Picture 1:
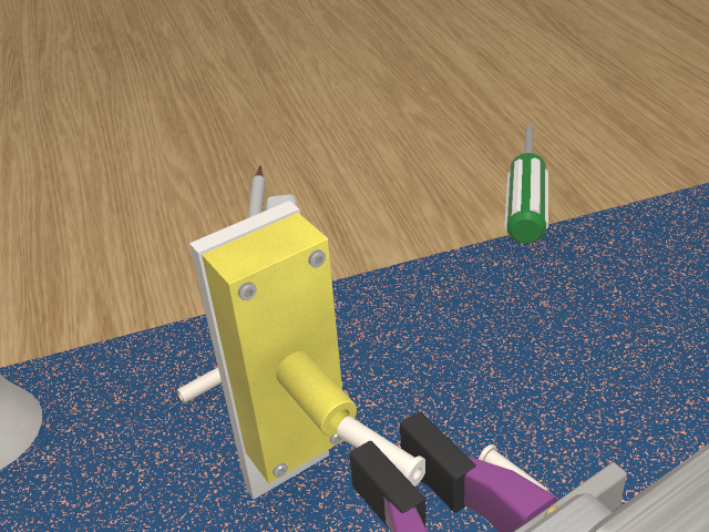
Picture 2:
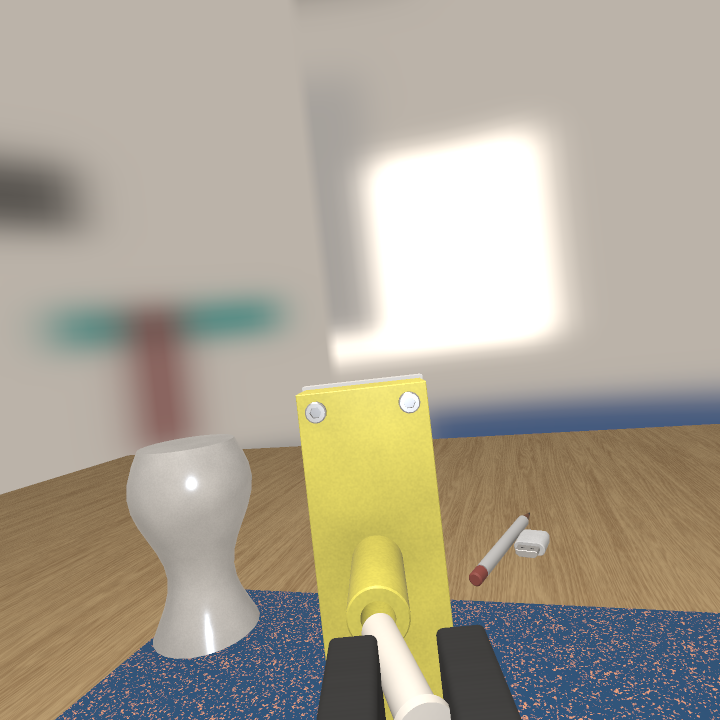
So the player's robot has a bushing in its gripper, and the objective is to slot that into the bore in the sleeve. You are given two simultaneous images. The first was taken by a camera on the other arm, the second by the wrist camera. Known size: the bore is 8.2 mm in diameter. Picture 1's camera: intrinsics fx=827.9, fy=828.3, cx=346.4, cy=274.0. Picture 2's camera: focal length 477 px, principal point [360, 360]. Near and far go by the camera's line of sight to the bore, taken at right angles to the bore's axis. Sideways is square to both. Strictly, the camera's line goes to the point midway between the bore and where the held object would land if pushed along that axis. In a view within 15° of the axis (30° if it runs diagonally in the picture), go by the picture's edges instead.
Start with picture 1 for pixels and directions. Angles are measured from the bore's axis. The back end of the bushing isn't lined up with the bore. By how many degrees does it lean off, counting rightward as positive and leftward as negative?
+13°

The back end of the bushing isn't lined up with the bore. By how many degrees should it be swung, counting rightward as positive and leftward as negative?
-13°

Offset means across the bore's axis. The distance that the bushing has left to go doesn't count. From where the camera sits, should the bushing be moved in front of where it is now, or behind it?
in front

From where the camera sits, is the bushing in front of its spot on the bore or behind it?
behind
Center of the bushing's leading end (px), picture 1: [344, 426]
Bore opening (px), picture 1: [339, 419]
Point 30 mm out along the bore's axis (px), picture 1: [391, 476]
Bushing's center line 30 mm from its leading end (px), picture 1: [413, 471]
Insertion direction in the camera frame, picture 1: [-0.56, -0.50, 0.66]
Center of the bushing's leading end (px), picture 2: [378, 631]
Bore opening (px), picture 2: [378, 618]
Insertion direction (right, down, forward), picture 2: [0.03, -0.01, 1.00]
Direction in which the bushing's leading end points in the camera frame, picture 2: [-0.20, 0.03, 0.98]
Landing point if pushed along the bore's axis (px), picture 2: [378, 623]
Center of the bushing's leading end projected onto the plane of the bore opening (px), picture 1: [339, 421]

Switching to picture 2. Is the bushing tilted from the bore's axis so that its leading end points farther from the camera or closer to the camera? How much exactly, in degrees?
Farther, 3°

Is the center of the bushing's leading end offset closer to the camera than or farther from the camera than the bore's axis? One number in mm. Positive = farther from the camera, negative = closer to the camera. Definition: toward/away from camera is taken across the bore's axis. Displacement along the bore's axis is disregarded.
+1.0
